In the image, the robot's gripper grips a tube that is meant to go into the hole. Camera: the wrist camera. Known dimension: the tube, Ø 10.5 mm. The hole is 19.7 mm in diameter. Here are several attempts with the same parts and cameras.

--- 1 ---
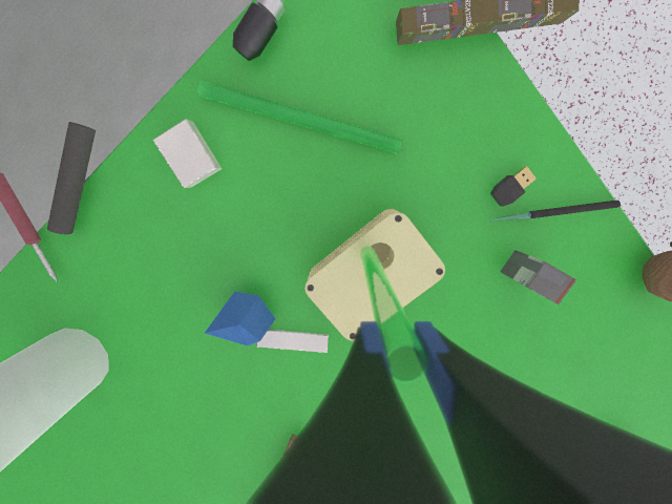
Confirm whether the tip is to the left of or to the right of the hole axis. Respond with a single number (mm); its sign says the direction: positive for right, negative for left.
-8.8

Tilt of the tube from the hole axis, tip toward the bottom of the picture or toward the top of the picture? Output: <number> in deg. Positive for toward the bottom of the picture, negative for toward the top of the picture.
2

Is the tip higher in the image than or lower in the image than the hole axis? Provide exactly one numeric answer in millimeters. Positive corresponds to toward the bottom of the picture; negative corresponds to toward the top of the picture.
-2.4

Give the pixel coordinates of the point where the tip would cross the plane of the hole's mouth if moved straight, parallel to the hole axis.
(367,253)

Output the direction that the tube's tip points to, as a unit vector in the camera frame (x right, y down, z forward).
[0.03, -0.18, 0.98]

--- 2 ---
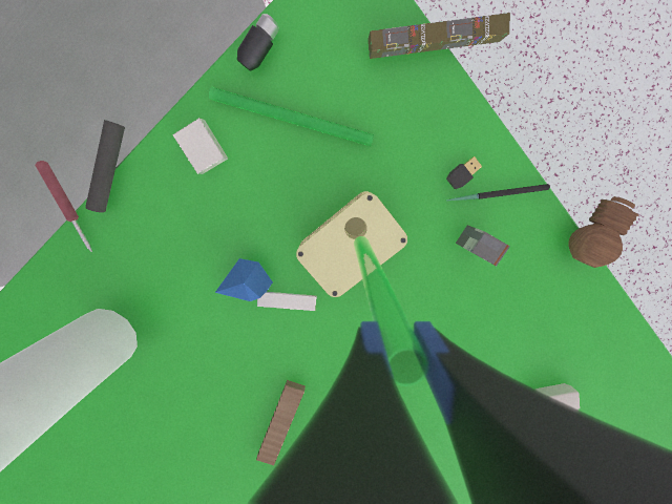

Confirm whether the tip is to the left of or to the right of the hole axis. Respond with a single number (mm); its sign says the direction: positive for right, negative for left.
0.0

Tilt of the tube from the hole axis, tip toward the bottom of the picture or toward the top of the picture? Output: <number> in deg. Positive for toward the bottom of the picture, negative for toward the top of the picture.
0

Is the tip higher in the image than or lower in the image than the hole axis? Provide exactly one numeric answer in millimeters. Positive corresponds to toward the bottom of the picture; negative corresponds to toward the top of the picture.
0.0

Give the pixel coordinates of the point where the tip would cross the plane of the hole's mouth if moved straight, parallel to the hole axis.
(355,228)

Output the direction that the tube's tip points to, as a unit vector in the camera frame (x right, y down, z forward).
[0.00, -0.23, 0.97]

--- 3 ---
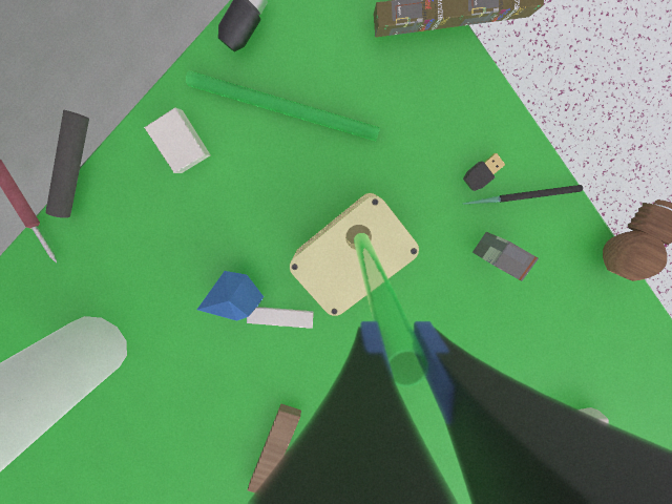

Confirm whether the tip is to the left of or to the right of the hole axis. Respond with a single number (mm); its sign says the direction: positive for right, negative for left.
0.3

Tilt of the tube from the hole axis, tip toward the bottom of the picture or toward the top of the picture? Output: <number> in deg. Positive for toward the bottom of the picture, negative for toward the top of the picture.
0

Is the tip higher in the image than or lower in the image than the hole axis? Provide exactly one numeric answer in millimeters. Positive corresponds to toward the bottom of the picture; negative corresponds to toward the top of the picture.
-2.7

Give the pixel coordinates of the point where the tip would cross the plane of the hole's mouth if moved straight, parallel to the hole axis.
(359,233)

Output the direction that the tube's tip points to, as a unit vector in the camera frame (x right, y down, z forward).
[0.00, -0.25, 0.97]

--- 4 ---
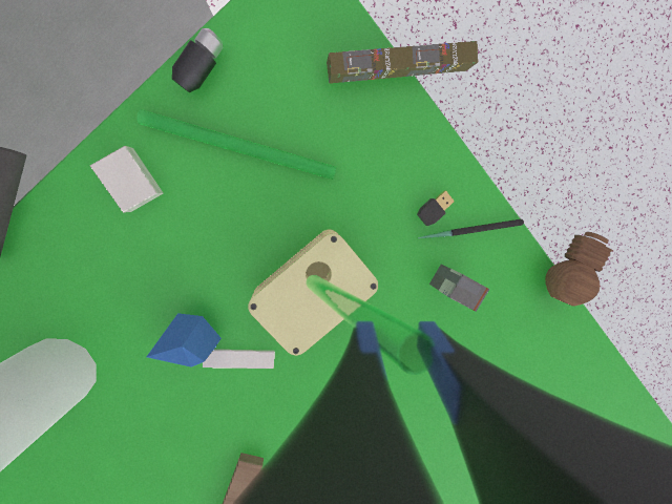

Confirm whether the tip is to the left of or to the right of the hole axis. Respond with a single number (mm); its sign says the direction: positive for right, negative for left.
-4.8

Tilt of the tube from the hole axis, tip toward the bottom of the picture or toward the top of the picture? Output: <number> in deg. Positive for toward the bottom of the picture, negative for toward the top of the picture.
8

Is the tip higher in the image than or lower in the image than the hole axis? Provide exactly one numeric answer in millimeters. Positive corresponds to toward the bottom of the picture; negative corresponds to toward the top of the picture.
0.2

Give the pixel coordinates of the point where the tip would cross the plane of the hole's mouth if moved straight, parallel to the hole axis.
(312,274)

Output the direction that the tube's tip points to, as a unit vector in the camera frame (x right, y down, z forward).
[-0.24, -0.03, 0.97]

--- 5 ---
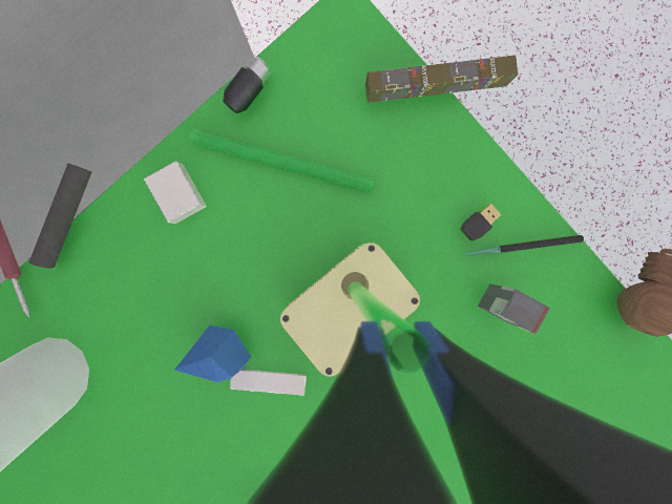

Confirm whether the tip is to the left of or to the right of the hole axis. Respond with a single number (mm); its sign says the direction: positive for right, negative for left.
0.1

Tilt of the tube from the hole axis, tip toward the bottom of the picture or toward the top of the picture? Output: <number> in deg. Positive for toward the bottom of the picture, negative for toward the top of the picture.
1

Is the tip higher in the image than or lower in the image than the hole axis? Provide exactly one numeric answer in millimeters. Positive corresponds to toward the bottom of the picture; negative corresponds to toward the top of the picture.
2.0

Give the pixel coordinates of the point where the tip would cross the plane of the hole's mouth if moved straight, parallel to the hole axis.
(355,288)

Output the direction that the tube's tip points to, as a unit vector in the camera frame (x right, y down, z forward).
[-0.03, 0.01, 1.00]
